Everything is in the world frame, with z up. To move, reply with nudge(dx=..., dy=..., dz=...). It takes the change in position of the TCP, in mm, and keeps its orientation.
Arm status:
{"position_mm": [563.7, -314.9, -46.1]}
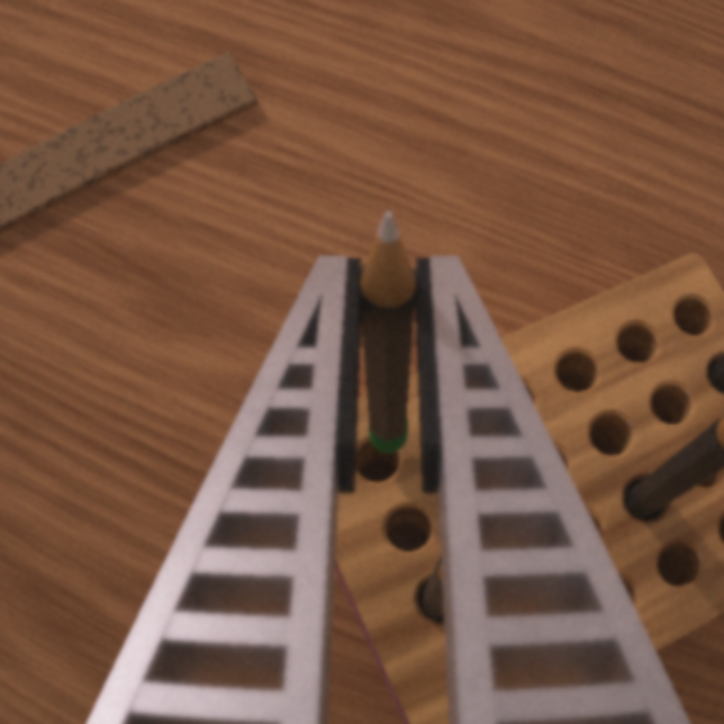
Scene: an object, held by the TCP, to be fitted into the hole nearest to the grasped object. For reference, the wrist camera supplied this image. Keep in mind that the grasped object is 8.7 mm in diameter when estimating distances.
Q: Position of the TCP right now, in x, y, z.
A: [563.7, -314.9, -46.1]
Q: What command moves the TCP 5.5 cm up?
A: nudge(dx=0.0, dy=0.0, dz=55.0)
